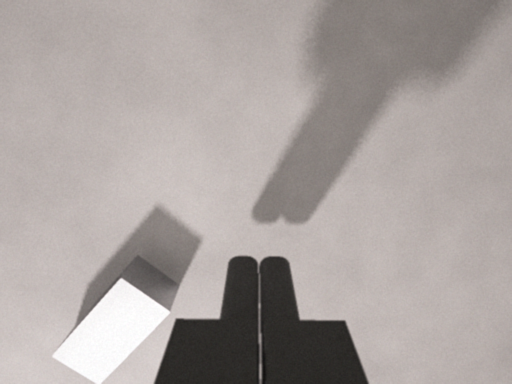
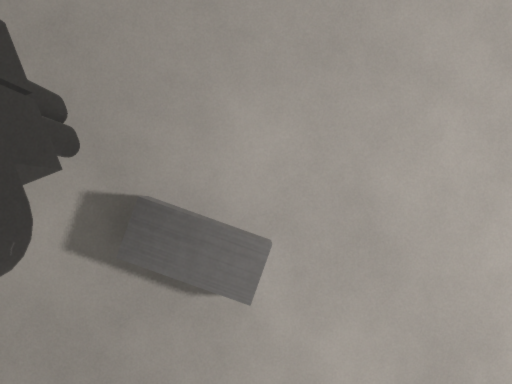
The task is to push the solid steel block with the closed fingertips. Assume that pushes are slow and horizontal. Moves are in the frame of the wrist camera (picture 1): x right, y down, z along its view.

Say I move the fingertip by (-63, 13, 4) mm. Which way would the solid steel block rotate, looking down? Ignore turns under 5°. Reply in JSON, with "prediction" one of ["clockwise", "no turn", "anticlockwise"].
{"prediction": "anticlockwise"}

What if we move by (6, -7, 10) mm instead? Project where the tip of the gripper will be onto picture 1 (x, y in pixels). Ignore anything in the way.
(271, 244)
